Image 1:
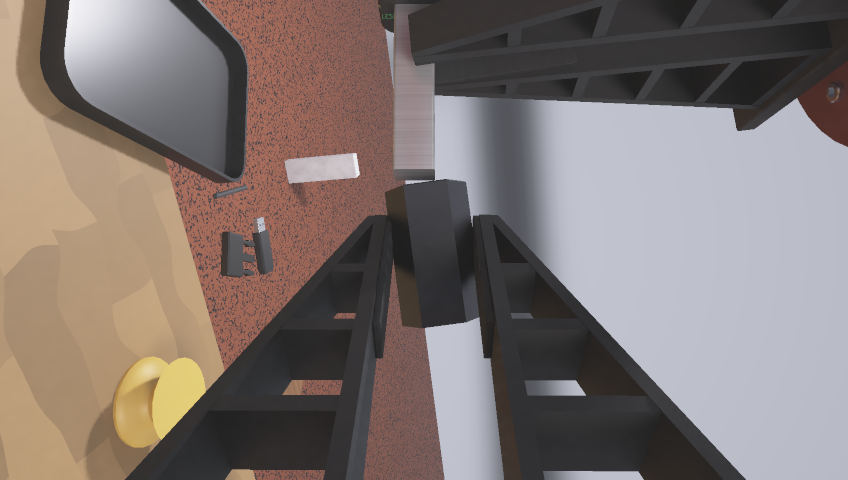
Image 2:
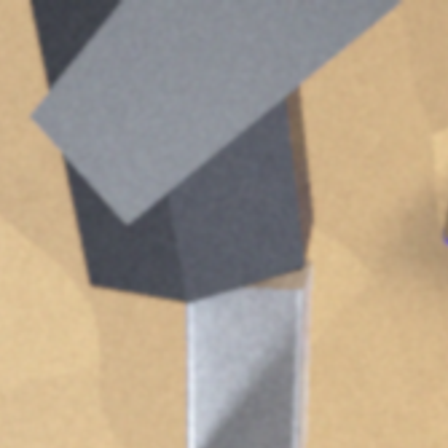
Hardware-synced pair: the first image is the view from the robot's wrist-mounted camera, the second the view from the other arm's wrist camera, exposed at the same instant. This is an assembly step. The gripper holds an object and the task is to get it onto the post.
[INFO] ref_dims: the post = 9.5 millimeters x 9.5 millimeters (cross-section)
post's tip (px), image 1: (414,175)
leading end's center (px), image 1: (425,186)
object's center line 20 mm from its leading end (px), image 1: (436,270)
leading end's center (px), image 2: (204,255)
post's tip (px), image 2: (250,271)
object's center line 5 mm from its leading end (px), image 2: (195,193)
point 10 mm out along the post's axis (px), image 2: (252,143)
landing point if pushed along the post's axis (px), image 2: (204,277)
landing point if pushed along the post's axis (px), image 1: (425,179)

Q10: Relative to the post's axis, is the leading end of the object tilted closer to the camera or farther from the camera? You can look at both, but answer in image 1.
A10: closer

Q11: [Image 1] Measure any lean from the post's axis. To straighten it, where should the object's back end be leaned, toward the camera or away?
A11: It should be leaned toward the camera.

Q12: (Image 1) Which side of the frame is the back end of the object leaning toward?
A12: Right

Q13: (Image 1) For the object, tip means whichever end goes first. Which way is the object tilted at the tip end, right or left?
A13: Left

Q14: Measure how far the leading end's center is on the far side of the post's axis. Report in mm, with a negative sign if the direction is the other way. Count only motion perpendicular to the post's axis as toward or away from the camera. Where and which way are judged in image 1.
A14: 3.3

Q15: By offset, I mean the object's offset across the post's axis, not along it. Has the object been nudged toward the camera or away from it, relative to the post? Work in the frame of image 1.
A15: Away from it

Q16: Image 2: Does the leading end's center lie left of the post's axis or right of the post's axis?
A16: left

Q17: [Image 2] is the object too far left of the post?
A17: yes
